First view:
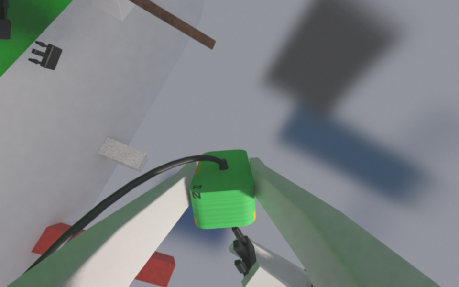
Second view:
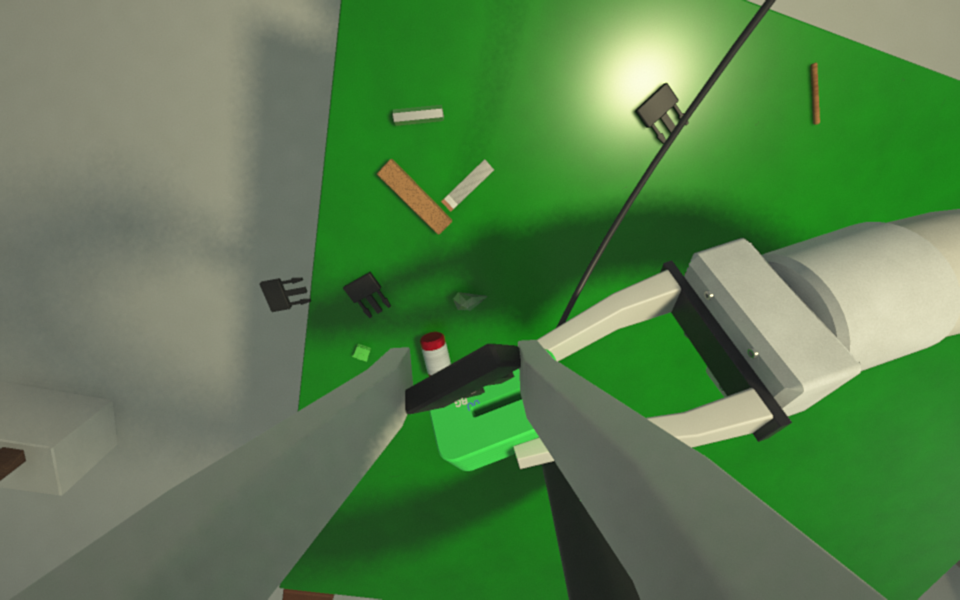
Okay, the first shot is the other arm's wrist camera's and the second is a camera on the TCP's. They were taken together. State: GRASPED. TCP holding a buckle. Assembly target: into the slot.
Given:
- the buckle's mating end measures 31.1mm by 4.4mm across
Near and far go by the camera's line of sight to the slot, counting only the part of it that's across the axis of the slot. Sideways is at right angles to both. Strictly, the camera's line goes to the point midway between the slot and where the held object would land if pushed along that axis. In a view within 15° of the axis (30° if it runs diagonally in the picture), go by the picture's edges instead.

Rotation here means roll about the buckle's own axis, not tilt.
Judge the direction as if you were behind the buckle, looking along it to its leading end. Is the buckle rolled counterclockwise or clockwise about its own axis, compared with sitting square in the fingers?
Counterclockwise
